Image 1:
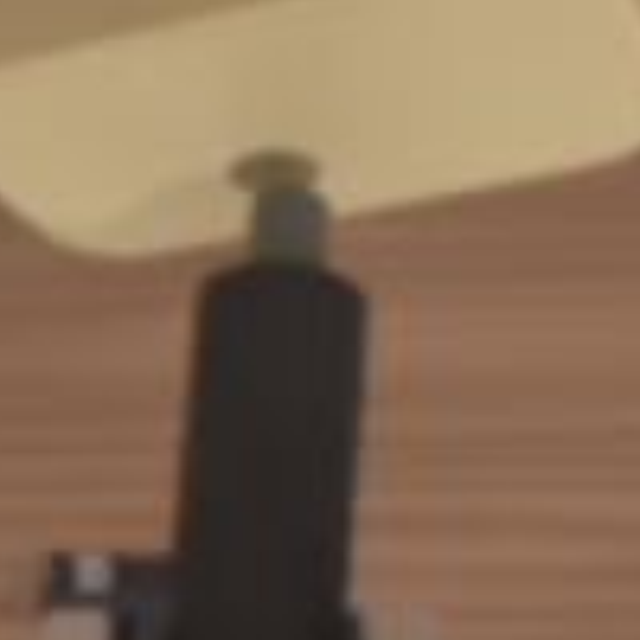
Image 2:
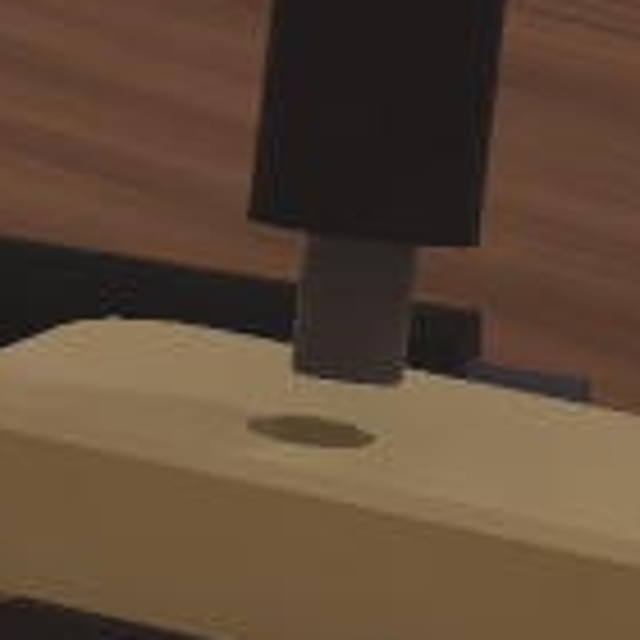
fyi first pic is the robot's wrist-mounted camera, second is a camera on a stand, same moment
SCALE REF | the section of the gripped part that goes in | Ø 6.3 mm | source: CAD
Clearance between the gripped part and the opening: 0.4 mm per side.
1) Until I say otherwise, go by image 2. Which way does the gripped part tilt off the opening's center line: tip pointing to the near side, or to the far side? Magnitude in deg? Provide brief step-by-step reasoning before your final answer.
If it were straight, the gripped part would be seen about 77° from end-on
It's seen about 85° from end-on
Its tail end leans 85 - 77 = 8° to the far side, so its tip points to the near side
Answer: Near side, 8°
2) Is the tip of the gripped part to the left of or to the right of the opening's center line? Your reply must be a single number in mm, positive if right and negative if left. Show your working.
Tip at (346, 377), opening at (310, 430)
Gap along the axis ≈ 3.3 mm
Pushed straight in, it lands at (339, 434)
Its miss has a component of 29.4 px right
Scale that way ≈ 17.9 px/mm
Offset = 29.4 / 17.9 = 1.6 mm
Answer: 1.6
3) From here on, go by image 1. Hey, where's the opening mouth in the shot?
(275, 173)
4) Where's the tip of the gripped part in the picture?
(291, 206)
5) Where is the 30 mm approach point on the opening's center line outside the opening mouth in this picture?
(281, 551)
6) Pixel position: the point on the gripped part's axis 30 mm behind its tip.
(259, 577)
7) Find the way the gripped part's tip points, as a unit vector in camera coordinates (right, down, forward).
[0.08, -0.95, 0.31]
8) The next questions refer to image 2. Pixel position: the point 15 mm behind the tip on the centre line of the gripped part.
(376, 113)
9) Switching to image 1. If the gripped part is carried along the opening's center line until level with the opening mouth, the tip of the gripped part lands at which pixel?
(290, 166)
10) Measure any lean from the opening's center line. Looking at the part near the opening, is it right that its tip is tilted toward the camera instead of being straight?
No
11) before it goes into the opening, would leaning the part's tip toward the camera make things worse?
no
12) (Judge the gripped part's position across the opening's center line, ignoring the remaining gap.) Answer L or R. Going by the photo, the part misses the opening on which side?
R
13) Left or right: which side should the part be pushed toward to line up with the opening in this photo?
left
